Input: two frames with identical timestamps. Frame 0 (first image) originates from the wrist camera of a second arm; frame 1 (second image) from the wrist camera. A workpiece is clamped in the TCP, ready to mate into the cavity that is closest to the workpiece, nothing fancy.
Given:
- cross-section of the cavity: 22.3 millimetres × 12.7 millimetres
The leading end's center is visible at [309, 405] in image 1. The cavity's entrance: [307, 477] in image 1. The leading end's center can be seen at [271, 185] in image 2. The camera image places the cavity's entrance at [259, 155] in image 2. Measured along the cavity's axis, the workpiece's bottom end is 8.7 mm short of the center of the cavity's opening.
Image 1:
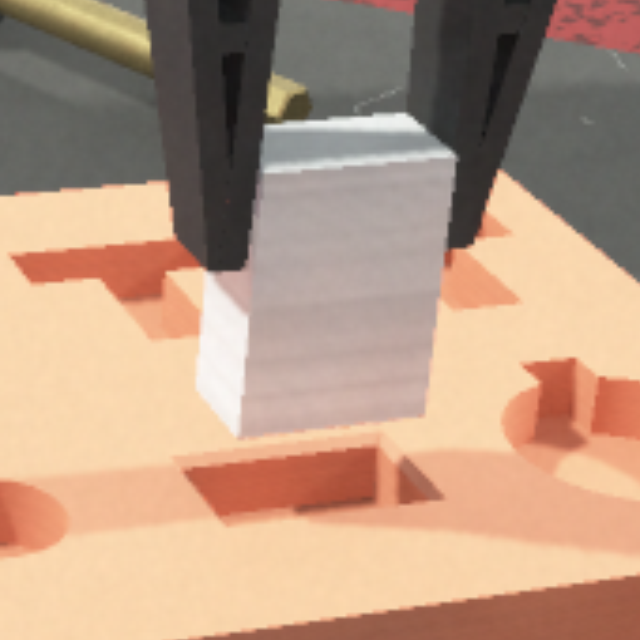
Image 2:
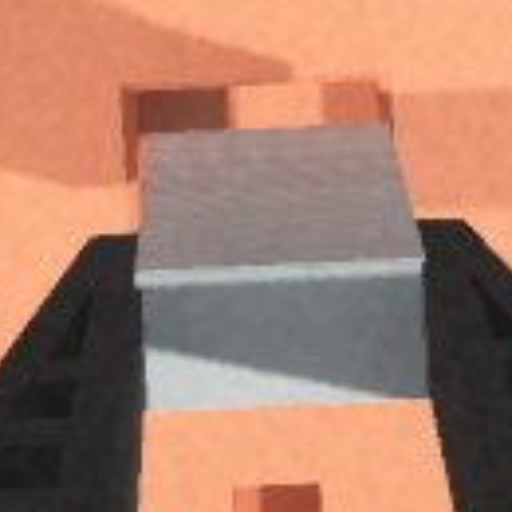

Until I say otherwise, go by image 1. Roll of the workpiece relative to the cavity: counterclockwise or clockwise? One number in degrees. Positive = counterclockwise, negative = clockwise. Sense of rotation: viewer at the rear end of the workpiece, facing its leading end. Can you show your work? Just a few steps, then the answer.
Across its leading end, its midline runs from [216, 416] to [400, 394]
Matched to the cavity, that would run from [216, 416] to [400, 394]
So it's rolled about 0°
So: 0
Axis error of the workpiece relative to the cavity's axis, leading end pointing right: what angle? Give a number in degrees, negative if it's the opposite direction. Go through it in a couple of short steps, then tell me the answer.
Leading end at [309, 405]
20 mm back along its center line: [328, 224]
If it were straight, that would be at [328, 224]
The difference has a component of 0.1 px left
At about 10.27 px/mm, that's 0.1 / 10.27 = 0.0 mm
Its rear end leans asin(0.0 / 20) = 0° that way
So: 0
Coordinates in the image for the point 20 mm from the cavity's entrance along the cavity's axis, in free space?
[326, 301]
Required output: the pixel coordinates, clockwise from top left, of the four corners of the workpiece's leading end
[195, 391], [377, 370], [424, 419], [237, 441]
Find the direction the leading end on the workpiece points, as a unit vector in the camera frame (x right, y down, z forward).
[-0.05, 0.92, 0.38]
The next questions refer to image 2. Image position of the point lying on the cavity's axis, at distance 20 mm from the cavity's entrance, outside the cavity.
[264, 244]
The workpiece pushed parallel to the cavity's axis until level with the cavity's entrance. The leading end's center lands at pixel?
[268, 150]
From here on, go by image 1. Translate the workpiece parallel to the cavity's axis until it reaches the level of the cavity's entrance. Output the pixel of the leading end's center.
[301, 480]
